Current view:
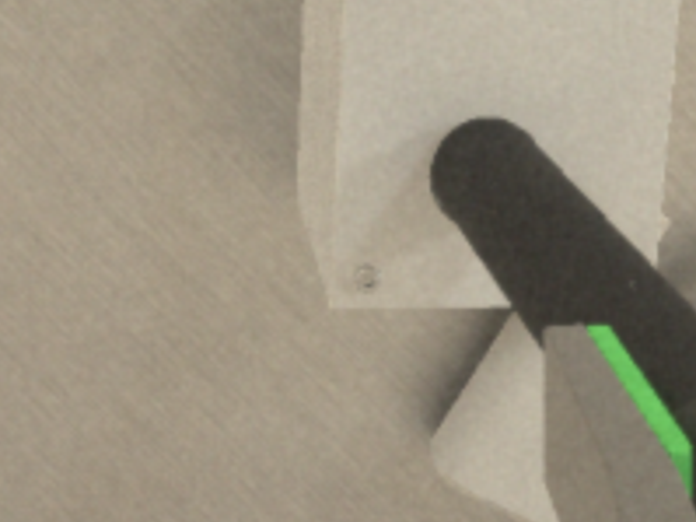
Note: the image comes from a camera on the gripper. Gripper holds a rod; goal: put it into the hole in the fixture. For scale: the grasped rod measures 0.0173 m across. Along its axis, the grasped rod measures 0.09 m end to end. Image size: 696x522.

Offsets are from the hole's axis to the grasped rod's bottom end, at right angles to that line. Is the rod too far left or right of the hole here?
left
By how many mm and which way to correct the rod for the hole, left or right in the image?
1.2 mm right
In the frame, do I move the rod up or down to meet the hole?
down
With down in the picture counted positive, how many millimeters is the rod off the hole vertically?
-1.9 mm
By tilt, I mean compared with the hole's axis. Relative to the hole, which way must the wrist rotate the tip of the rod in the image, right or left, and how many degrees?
Right, 2 degrees
